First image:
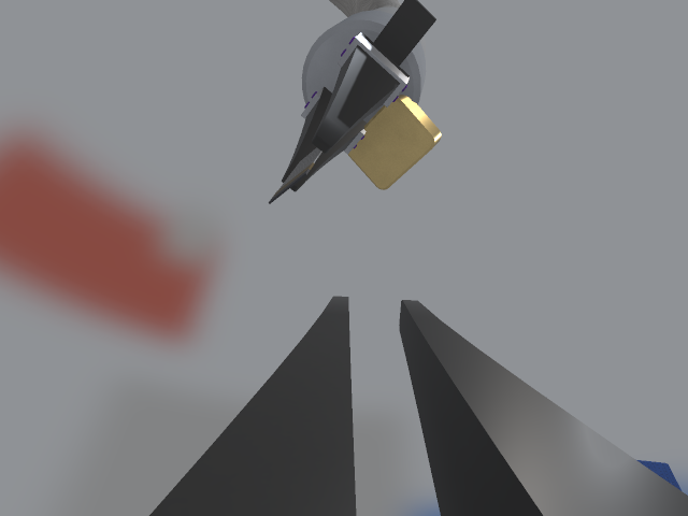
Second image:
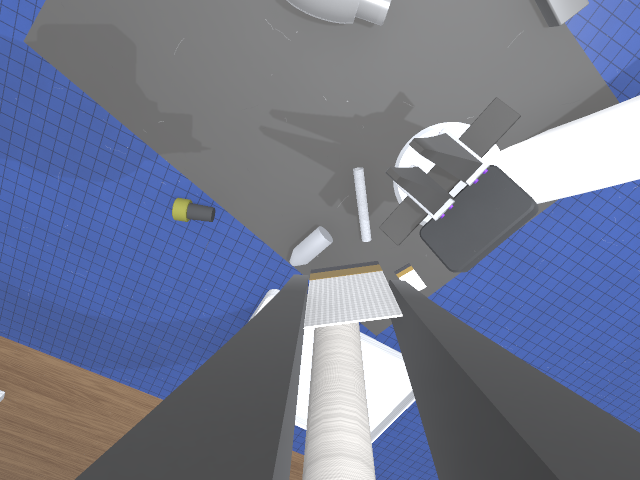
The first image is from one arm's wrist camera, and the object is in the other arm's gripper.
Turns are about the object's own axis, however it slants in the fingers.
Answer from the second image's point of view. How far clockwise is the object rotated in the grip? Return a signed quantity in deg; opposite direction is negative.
-11
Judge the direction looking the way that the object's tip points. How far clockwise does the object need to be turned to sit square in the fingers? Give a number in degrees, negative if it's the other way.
11
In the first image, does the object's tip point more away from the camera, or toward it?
toward
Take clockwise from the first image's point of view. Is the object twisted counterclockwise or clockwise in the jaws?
clockwise
